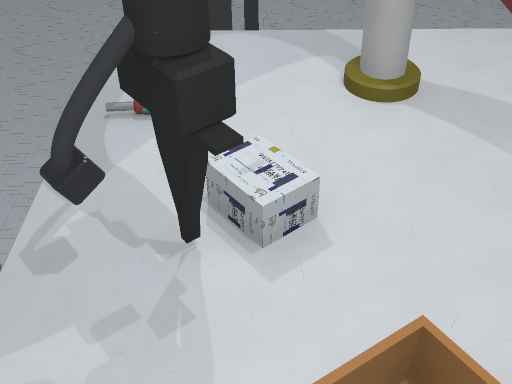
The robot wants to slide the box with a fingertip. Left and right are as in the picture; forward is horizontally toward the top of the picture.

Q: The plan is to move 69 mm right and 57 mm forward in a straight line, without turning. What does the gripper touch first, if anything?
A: The box
